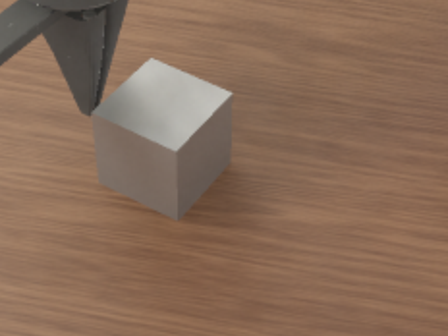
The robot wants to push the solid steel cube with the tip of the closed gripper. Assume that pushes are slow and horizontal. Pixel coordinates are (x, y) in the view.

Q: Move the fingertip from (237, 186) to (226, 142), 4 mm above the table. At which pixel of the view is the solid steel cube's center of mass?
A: (164, 138)

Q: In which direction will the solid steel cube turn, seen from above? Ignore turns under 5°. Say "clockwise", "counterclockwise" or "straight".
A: counterclockwise
